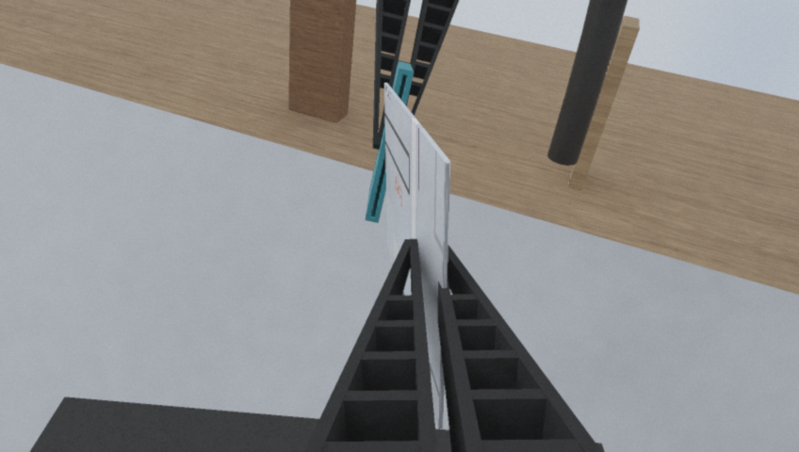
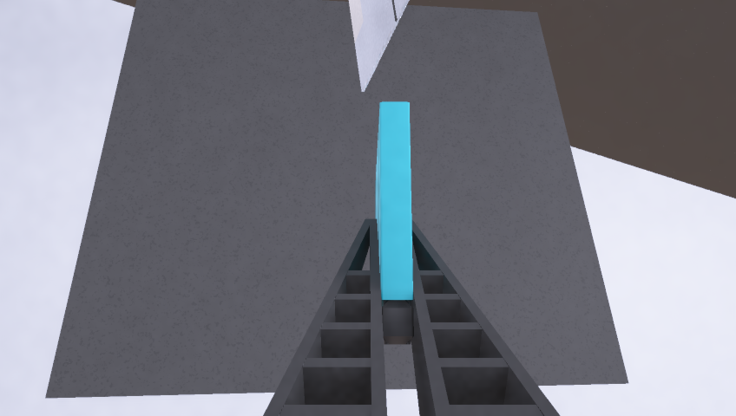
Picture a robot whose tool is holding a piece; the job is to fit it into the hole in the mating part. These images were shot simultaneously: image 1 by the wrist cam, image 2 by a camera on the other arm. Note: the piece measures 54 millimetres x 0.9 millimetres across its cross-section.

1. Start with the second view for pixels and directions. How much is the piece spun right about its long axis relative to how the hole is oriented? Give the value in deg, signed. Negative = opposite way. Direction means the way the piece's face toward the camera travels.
13.8

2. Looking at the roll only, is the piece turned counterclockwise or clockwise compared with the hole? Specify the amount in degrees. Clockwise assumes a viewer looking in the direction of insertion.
13.8° counterclockwise

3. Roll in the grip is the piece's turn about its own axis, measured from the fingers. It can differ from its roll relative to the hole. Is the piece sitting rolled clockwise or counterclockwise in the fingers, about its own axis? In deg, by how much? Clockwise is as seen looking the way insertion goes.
0.2° clockwise

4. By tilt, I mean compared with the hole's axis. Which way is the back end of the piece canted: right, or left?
It's canted left.

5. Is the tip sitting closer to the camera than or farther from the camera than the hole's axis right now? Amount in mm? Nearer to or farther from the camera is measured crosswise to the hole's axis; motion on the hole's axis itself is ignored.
0 mm

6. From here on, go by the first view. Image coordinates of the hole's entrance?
(388, 149)

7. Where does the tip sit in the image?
(387, 169)

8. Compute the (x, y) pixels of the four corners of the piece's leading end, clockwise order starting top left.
(384, 87), (387, 87), (390, 242), (387, 242)

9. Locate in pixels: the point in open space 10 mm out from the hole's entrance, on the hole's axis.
(387, 155)

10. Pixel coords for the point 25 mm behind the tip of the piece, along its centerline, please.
(397, 195)

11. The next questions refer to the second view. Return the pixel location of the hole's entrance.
(388, 153)

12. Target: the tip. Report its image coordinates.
(387, 41)

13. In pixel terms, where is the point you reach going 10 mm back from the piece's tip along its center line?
(382, 6)

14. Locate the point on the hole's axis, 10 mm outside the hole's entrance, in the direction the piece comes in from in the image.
(388, 114)

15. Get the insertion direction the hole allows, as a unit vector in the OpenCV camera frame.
[0.00, 0.98, -0.22]

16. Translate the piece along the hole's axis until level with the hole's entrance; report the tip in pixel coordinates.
(388, 153)

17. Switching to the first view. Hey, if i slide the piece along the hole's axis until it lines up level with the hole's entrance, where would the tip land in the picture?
(388, 149)

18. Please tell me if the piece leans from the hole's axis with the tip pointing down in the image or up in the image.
up

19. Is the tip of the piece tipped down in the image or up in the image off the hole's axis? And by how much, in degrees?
2.2° up
